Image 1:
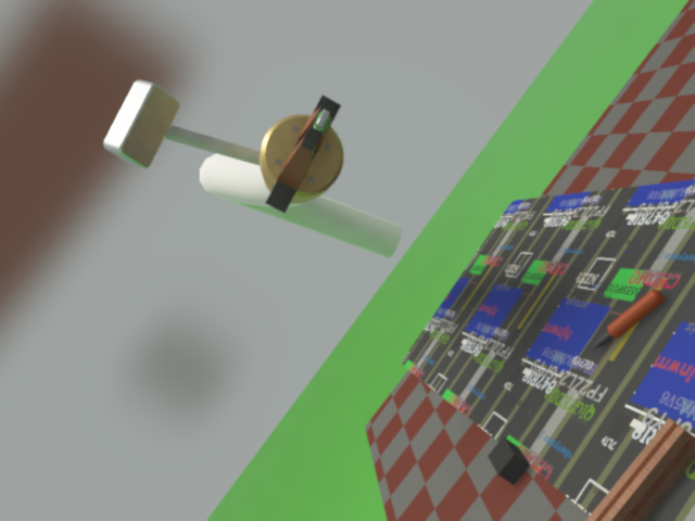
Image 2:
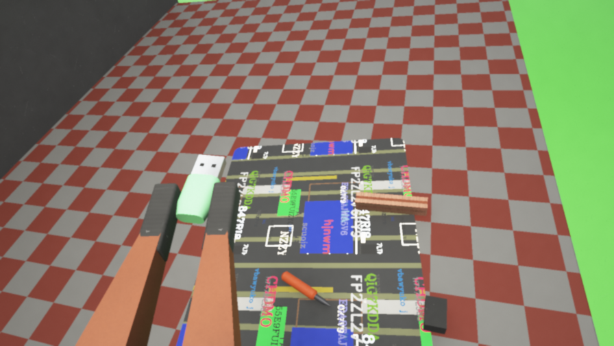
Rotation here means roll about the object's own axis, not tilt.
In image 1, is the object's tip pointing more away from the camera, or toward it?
toward
